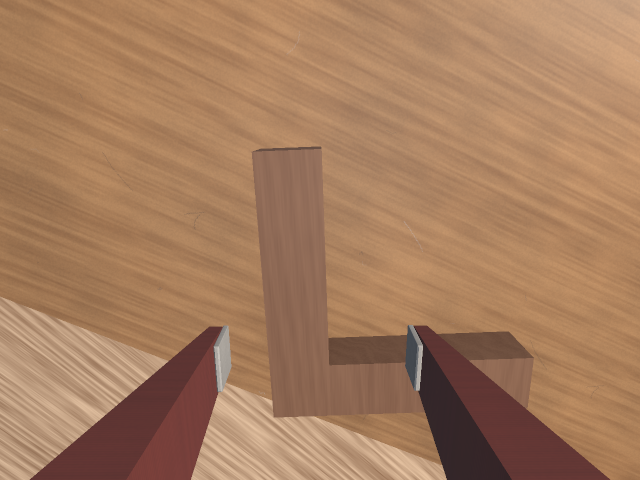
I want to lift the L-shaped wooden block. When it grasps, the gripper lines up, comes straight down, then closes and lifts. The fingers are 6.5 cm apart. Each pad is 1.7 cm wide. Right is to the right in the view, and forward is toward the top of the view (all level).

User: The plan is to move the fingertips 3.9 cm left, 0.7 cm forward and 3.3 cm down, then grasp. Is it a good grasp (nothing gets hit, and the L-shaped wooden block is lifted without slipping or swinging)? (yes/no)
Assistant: no

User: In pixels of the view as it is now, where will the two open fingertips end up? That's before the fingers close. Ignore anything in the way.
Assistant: (157, 292) and (303, 291)

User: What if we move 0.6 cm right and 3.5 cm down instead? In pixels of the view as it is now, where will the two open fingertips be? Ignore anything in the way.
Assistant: (260, 305) and (403, 305)

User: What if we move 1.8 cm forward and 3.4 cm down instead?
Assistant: (244, 268) and (391, 267)

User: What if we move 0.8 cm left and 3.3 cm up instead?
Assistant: (177, 407) and (403, 405)

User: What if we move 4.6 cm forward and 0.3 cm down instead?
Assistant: (223, 222) and (412, 221)

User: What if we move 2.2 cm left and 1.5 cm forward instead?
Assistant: (165, 309) and (347, 309)

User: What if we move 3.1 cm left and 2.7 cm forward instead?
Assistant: (135, 276) and (321, 275)

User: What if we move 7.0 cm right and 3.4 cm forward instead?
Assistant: (426, 258) and (612, 258)
